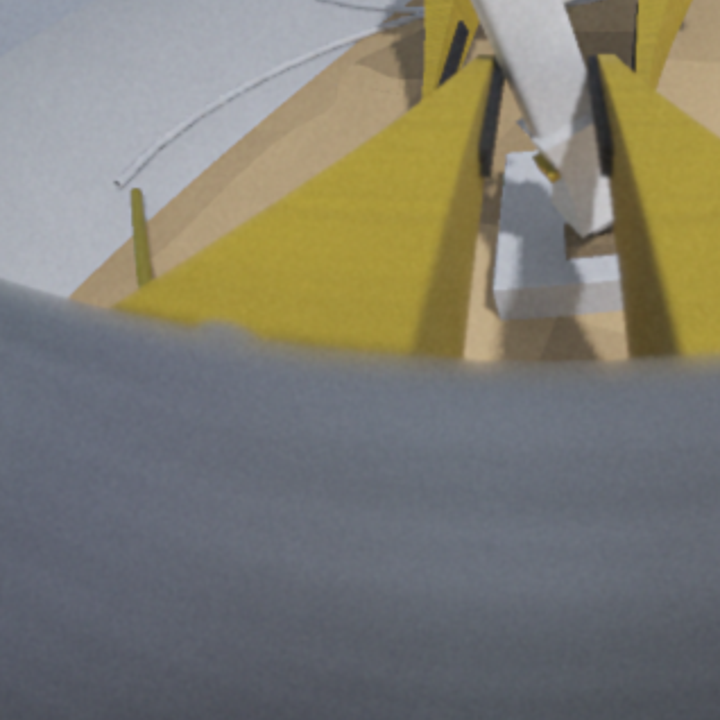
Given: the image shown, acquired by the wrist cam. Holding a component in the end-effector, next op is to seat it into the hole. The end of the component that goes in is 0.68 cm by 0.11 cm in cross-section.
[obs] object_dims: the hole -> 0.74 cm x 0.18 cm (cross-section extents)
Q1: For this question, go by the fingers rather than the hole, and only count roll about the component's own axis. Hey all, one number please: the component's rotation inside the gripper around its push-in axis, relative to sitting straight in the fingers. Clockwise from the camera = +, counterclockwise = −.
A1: -25.4°
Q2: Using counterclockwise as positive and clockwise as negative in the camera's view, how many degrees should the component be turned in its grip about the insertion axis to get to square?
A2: -25.4°
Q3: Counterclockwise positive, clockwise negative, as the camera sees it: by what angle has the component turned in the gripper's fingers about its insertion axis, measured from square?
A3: 25.4°
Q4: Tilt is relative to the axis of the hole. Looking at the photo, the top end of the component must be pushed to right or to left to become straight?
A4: right
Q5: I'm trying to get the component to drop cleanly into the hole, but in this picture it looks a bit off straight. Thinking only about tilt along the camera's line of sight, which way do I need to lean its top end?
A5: Away from the camera
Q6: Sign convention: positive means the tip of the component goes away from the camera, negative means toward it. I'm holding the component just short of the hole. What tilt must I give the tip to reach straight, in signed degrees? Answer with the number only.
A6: -2.3
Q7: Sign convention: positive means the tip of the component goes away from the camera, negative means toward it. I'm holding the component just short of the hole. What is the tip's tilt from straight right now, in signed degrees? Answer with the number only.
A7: 2.3
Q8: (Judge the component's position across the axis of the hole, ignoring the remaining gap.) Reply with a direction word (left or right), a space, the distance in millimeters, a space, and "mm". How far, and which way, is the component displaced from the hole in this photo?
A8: right 2.3 mm
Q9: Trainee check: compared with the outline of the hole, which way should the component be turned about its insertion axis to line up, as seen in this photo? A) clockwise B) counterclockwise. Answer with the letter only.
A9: A
